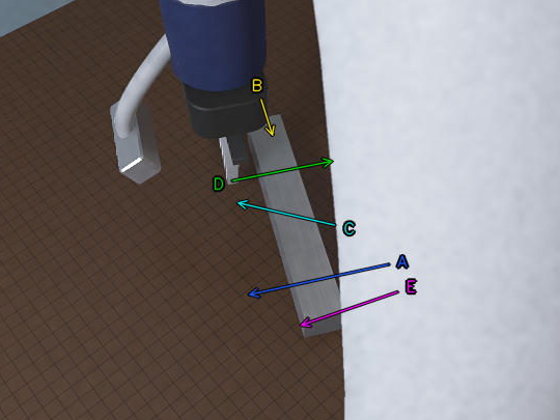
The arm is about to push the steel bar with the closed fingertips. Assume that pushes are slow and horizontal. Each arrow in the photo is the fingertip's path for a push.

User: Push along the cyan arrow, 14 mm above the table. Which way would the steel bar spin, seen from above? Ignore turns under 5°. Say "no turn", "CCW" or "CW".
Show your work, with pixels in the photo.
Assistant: The push goes from (334, 225) to (238, 202).
In the photo, it goes mostly left.
The center of mass is at (291, 216).
The push's line passes through the center of mass.
Pushing left, through the center of mass, slides it with almost no turn.
Answer: no turn
